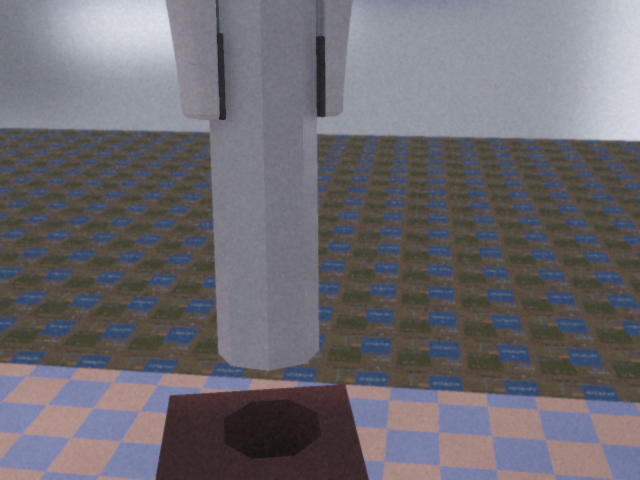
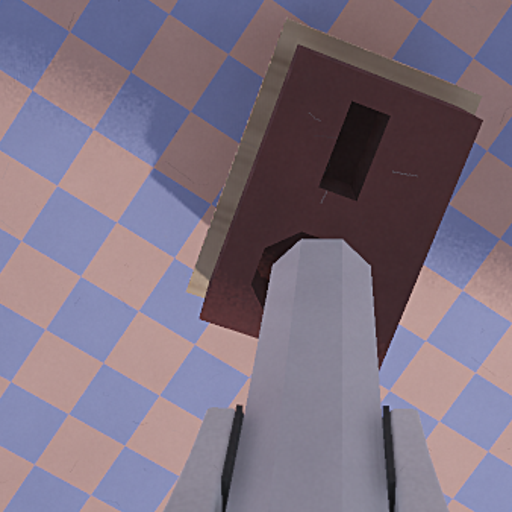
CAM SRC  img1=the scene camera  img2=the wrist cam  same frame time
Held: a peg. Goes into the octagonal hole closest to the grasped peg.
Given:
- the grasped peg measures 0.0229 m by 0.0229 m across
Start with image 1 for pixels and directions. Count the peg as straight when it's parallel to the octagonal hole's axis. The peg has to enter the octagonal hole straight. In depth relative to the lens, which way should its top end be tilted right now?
Toward the lens
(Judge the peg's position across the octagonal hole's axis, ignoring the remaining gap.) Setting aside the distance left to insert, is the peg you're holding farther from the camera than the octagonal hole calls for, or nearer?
Nearer
